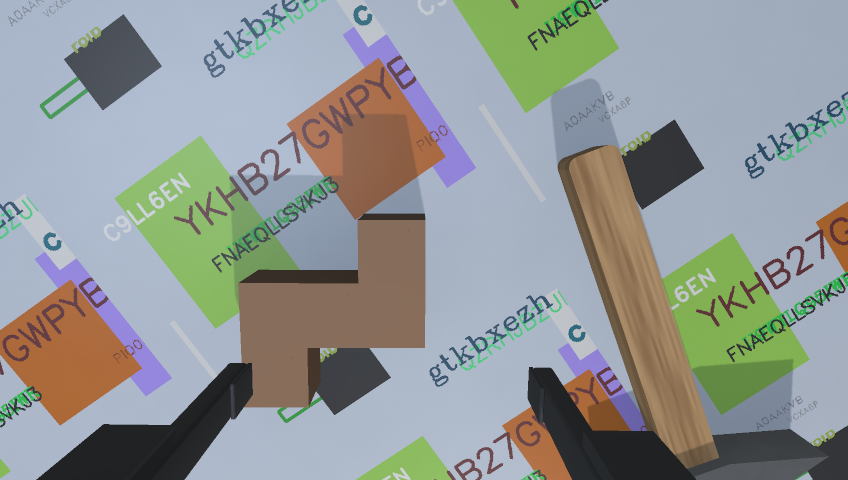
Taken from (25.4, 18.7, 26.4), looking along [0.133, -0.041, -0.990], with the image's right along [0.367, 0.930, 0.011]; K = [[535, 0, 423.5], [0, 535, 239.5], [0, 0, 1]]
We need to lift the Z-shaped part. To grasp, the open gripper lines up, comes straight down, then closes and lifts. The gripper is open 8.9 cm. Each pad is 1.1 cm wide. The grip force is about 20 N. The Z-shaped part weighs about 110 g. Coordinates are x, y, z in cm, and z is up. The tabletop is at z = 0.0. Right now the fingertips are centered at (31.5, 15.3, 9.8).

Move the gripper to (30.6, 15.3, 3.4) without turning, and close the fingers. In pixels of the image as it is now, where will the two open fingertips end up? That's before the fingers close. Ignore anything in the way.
(289, 303) and (491, 306)

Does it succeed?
No
